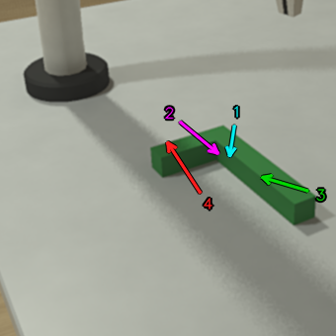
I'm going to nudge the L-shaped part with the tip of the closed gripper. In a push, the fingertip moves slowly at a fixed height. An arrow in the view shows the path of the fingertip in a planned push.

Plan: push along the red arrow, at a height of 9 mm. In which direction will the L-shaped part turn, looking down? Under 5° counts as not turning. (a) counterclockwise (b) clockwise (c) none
b
